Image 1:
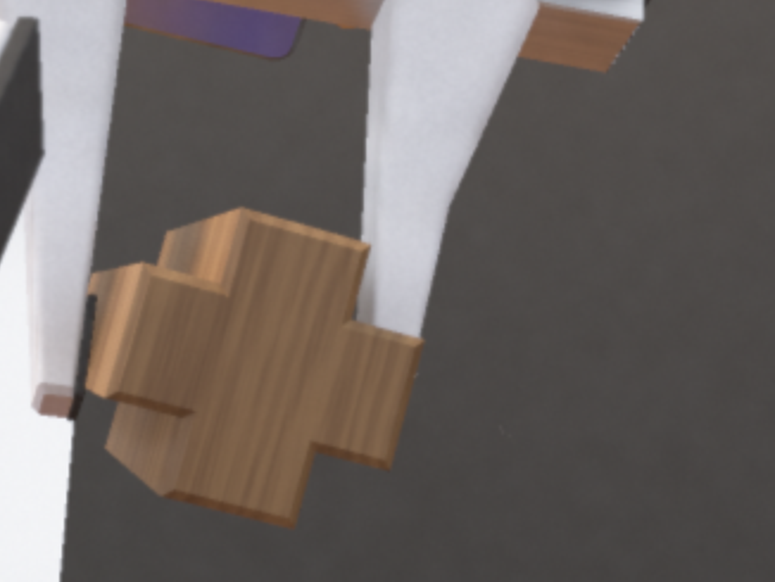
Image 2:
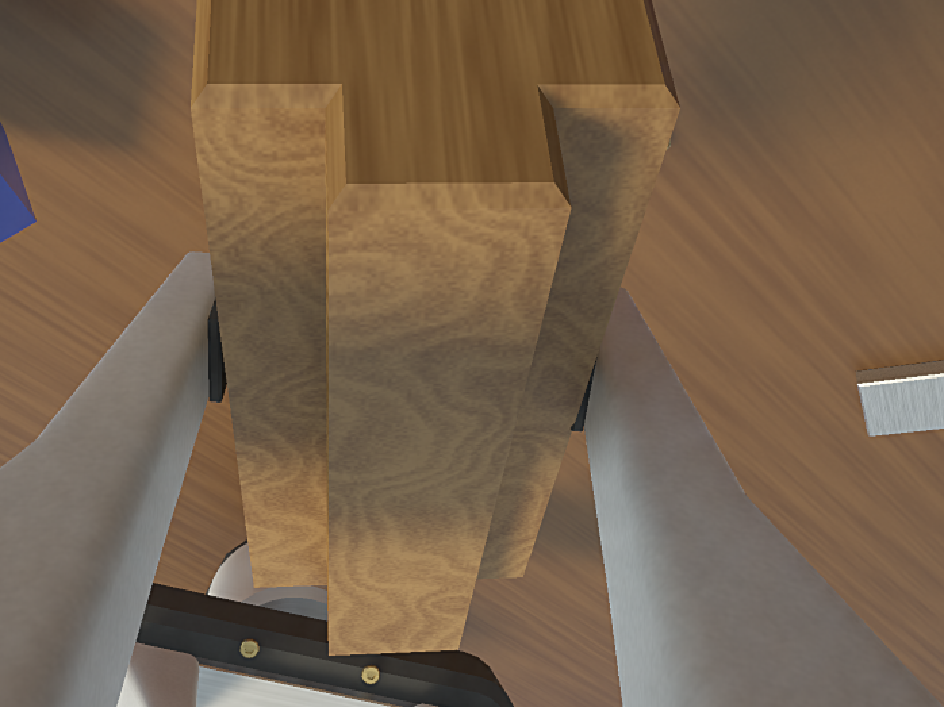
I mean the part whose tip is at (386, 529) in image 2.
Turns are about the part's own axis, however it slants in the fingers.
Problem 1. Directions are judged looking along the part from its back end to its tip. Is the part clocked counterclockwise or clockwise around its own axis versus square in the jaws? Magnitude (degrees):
counterclockwise, 7 deg

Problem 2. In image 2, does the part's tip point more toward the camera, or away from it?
away

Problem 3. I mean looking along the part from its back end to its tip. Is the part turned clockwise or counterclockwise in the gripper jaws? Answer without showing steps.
counterclockwise

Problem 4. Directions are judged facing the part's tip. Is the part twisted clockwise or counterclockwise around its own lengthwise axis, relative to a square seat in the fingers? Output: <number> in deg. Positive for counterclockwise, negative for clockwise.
-7

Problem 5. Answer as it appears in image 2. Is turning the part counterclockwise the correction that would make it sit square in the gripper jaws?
no
